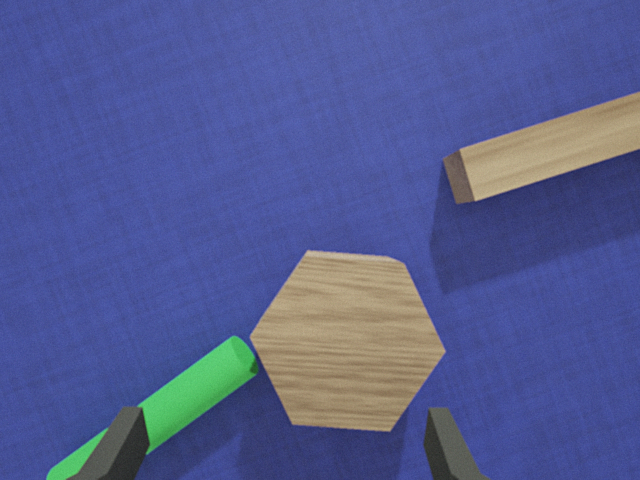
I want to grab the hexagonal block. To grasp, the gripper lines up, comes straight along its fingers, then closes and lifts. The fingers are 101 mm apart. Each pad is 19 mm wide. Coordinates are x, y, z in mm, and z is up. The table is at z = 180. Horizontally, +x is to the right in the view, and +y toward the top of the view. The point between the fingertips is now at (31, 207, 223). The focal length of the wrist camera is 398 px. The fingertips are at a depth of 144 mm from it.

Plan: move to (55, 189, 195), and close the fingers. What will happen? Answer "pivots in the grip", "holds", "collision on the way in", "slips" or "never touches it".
never touches it

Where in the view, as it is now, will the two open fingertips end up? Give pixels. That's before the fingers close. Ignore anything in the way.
(230, 434) and (462, 435)

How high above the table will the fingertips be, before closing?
15 mm

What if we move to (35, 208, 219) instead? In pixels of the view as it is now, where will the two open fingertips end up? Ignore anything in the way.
(161, 418) and (433, 419)

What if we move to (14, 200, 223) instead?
(97, 443) and (376, 443)

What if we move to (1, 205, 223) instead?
(62, 431) and (342, 432)
